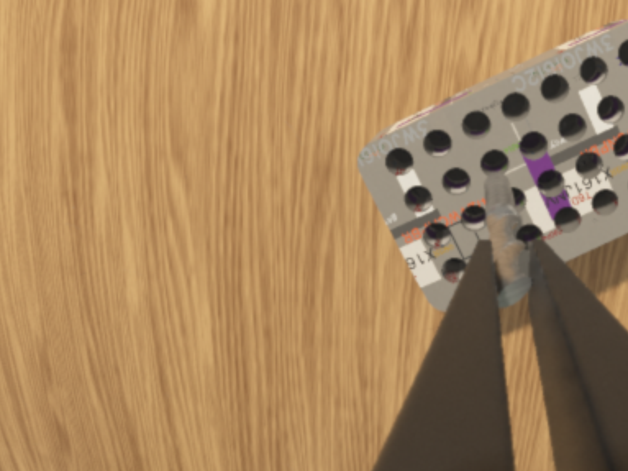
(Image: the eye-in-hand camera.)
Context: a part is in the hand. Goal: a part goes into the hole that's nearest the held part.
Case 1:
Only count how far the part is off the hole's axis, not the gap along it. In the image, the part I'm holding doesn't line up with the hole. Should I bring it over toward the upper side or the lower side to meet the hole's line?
upper

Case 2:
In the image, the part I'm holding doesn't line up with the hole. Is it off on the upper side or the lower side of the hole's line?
lower
